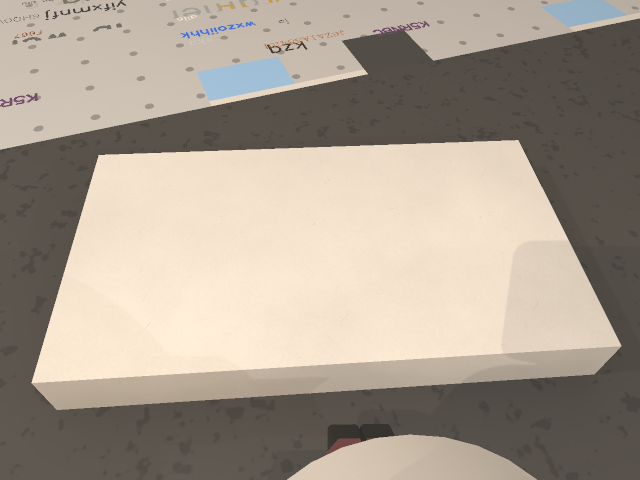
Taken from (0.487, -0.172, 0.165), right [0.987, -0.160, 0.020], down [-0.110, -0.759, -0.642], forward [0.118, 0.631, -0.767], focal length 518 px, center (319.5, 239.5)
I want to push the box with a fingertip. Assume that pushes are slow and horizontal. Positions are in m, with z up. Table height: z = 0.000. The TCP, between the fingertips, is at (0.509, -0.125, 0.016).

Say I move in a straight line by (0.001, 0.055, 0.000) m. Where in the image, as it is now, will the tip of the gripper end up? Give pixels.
(330, 284)

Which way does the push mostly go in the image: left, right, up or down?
up

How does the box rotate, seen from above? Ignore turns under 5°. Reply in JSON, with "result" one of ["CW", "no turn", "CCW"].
{"result": "no turn"}
